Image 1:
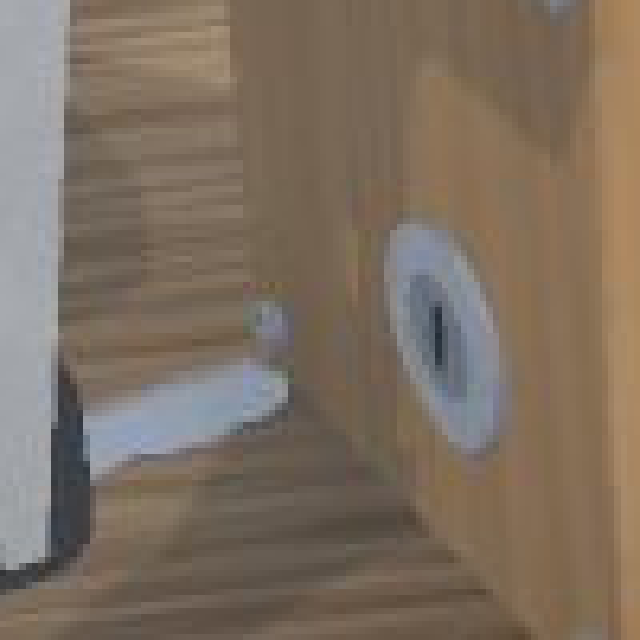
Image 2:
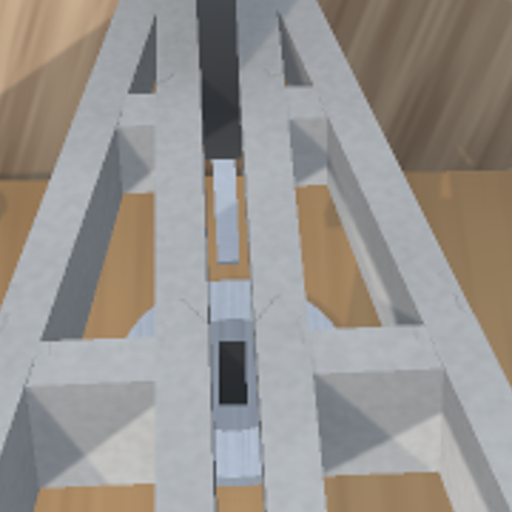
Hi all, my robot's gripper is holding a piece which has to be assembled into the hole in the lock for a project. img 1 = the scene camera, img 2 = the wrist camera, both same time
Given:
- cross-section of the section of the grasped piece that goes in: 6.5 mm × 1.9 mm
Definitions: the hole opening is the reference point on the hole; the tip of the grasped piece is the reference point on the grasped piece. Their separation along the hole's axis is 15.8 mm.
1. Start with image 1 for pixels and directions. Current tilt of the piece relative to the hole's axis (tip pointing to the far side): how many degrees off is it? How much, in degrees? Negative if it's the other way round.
0.0

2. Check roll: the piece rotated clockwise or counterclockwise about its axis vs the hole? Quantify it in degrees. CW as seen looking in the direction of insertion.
counterclockwise, 1.7 degrees

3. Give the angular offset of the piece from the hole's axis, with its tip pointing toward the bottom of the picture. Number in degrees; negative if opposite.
0.0

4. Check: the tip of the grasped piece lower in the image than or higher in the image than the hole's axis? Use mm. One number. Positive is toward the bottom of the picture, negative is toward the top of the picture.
0
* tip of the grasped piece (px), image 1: x=283, y=383
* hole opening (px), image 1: x=438, y=336
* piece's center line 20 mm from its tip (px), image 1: x=82, y=446
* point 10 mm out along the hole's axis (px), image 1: x=341, y=367
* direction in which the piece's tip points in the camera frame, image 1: [0.86, -0.30, 0.42]
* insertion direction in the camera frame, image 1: [0.86, -0.30, 0.42]
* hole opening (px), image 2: x=232, y=373
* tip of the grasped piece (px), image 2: x=228, y=256
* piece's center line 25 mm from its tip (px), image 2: x=217, y=41
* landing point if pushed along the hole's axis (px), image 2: x=234, y=374
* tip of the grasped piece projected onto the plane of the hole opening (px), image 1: x=438, y=334

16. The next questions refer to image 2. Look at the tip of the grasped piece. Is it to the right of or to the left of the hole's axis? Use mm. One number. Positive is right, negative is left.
0
